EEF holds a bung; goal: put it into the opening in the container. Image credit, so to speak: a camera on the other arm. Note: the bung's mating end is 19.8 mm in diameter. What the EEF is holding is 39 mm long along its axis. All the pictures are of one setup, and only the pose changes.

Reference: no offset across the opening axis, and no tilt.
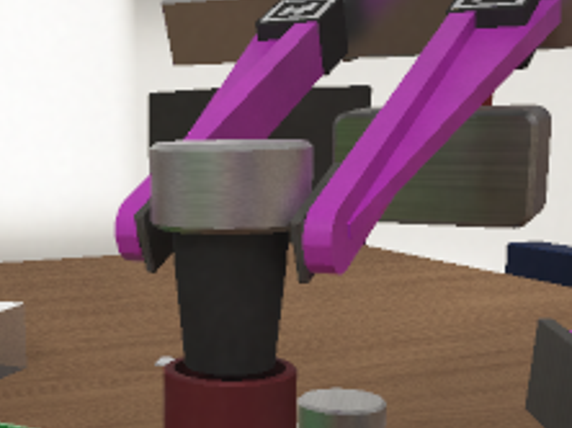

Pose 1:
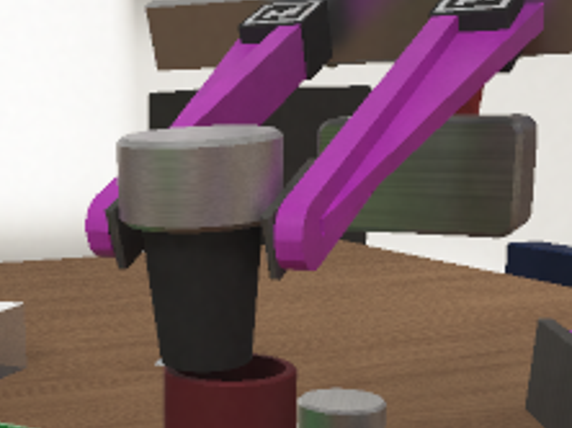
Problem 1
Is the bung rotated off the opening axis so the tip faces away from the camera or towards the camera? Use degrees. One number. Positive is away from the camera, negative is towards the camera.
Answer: 4

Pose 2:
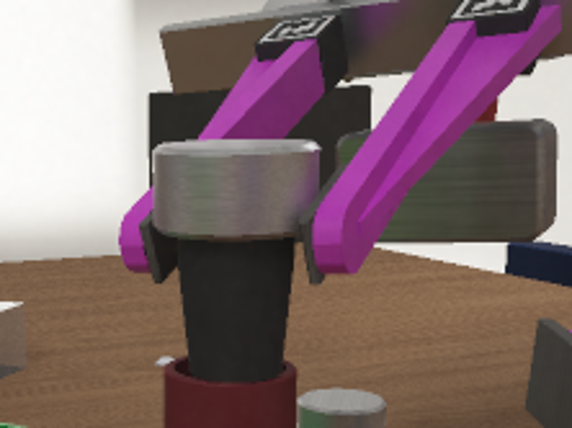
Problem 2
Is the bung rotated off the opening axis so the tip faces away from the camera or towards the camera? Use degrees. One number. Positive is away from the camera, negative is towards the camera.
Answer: 2

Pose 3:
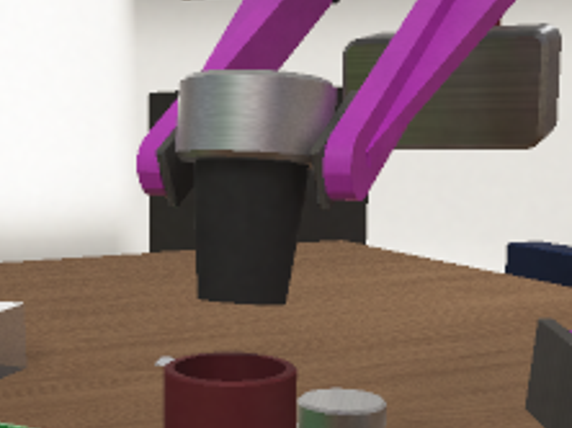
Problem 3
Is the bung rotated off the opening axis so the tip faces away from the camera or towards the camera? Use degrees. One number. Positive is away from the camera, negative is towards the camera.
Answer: -7
